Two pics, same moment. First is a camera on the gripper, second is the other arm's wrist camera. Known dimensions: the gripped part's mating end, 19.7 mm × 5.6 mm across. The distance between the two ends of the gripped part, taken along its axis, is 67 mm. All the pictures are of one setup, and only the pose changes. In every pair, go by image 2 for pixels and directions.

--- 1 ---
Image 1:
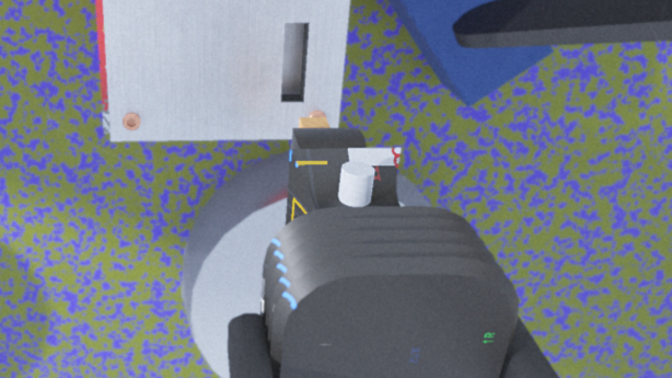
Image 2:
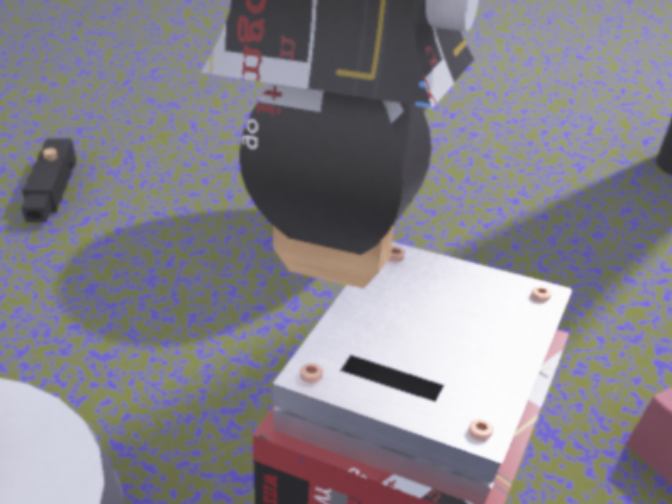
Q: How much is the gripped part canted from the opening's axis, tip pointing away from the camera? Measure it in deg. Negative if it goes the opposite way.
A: -1

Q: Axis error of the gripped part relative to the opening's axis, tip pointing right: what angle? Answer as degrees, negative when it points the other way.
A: +2

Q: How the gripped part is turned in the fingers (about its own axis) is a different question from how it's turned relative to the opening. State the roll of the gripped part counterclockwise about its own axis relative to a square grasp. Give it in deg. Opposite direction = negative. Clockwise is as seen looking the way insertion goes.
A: 0

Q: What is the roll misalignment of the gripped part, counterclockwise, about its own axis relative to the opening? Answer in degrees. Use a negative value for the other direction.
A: 0

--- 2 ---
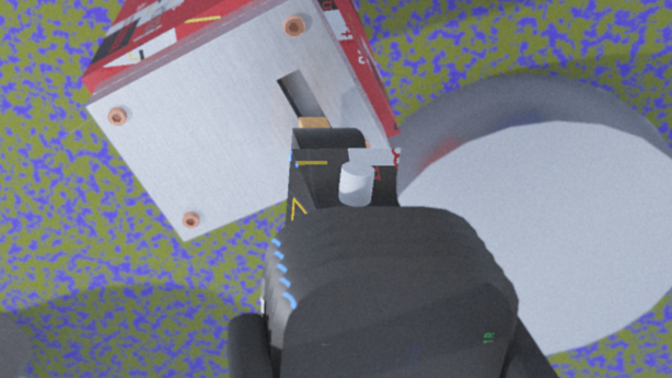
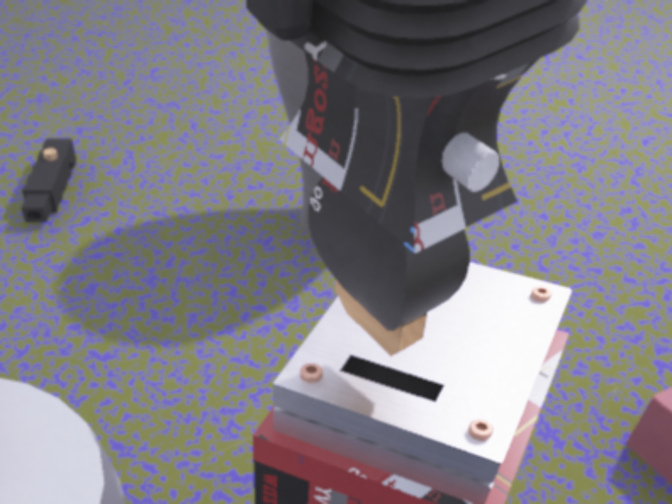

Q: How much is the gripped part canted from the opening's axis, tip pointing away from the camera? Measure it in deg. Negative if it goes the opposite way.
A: +7

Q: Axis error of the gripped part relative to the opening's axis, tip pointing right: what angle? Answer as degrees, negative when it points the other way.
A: +2

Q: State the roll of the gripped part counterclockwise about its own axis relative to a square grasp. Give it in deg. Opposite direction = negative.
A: 0

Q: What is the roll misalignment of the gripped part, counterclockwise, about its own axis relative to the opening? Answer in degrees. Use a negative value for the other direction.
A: -31

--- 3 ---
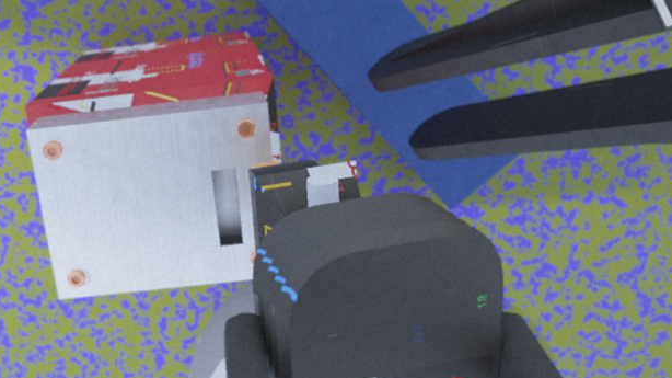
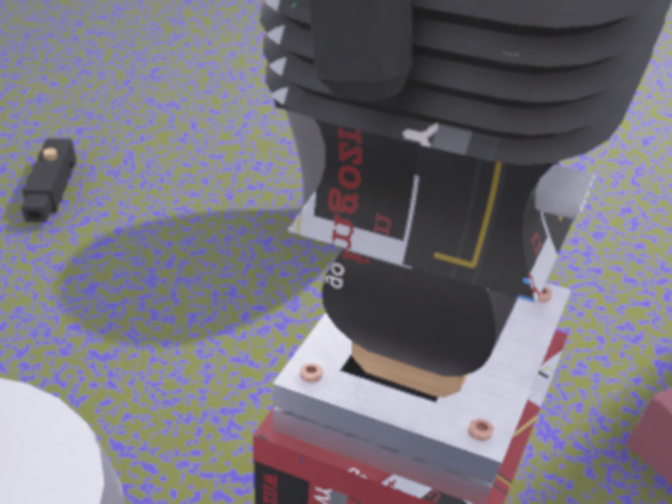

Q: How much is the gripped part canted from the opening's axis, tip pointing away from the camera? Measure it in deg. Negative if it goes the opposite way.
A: +10

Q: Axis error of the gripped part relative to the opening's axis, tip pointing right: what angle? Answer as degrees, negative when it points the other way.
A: +2

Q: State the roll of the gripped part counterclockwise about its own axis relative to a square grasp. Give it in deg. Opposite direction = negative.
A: +6

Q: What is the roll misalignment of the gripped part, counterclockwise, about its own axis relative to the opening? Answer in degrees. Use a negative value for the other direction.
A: -1
